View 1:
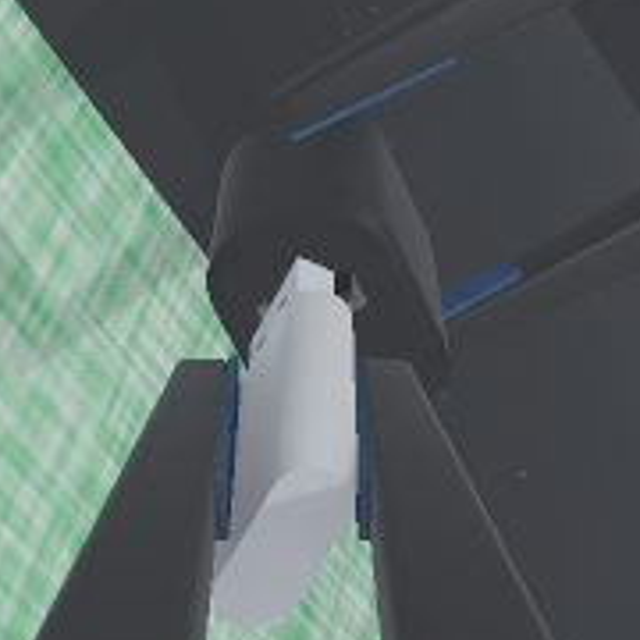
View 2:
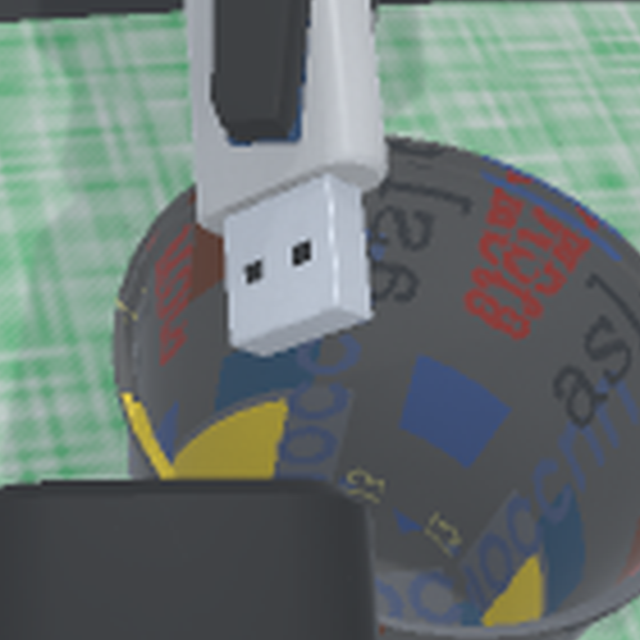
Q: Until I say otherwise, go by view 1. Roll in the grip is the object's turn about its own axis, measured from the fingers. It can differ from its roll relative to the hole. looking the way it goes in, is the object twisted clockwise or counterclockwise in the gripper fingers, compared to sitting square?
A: clockwise

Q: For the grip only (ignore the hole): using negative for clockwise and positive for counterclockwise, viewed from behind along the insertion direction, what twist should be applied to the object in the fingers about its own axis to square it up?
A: 25.7°

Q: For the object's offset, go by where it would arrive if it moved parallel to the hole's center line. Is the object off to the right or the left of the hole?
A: It's off to the left.

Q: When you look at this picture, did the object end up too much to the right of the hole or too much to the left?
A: left

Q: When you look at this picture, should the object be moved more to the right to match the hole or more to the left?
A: right

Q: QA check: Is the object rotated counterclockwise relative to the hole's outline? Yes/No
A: Yes

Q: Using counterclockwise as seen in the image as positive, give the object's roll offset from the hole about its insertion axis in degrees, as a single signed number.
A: 39.7

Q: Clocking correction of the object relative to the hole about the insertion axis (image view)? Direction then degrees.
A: CW 39.7 deg

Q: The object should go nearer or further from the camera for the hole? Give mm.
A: Further, 8.0 mm.

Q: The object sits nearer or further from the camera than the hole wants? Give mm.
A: Nearer, 8.0 mm.

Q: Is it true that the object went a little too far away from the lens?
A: No
